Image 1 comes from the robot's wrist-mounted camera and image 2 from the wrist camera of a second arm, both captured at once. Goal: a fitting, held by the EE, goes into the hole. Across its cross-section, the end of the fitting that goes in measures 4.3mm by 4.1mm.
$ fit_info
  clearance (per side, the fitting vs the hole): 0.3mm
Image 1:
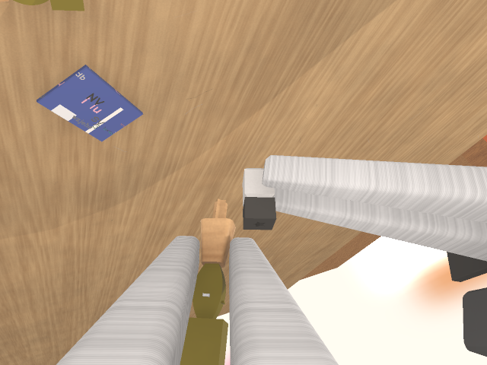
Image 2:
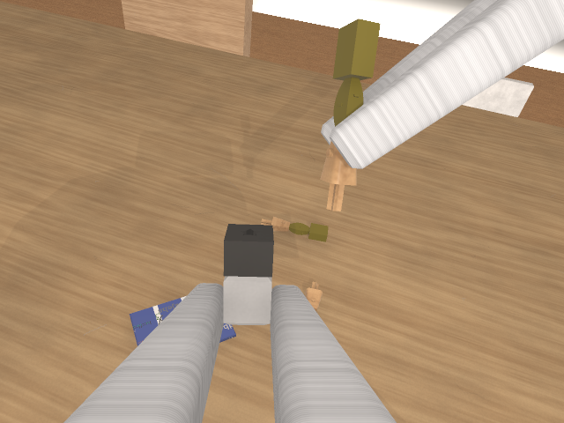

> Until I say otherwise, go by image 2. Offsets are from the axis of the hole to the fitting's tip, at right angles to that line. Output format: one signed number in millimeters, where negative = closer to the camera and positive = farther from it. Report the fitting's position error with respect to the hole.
17.8

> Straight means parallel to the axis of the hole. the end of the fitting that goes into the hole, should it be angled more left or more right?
right

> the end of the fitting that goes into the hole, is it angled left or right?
left

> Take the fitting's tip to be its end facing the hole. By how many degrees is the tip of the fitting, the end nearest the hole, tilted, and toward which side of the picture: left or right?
3° to the left

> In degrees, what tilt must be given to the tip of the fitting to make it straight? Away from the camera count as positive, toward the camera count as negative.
+6°

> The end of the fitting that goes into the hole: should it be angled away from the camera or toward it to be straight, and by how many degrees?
Away from the camera, 6°

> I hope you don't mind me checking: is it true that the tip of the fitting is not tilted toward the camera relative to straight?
No

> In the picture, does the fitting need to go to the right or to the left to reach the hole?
It needs to go to the left.

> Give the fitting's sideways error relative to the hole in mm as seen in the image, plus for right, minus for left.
+22.5 mm
